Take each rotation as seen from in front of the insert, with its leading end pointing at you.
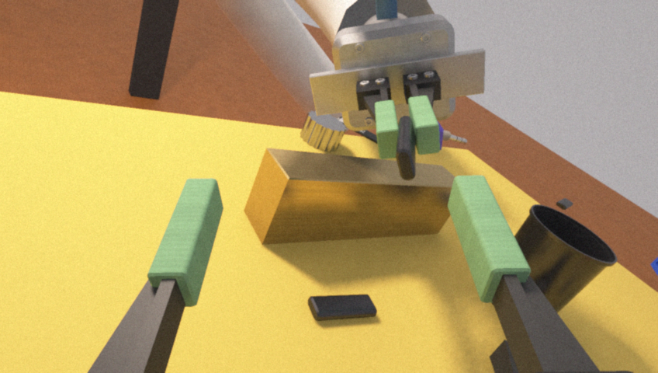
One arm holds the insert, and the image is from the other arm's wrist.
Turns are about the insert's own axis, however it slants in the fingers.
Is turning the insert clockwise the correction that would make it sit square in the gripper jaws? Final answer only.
Yes
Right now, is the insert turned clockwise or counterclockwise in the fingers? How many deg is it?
7.3 degrees counterclockwise
